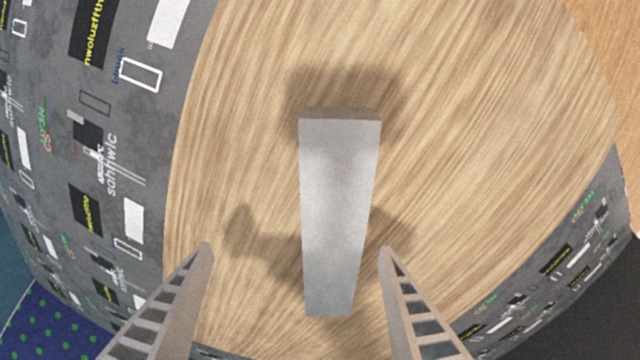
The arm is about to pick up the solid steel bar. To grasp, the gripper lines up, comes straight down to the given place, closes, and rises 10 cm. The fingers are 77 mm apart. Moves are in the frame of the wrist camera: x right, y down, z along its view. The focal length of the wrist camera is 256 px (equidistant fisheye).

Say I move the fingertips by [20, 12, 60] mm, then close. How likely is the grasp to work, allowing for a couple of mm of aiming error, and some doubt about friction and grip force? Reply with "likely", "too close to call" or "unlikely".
likely

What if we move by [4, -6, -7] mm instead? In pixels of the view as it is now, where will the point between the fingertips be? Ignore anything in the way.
[300, 247]

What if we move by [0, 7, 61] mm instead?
[302, 239]

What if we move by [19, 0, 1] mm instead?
[335, 255]
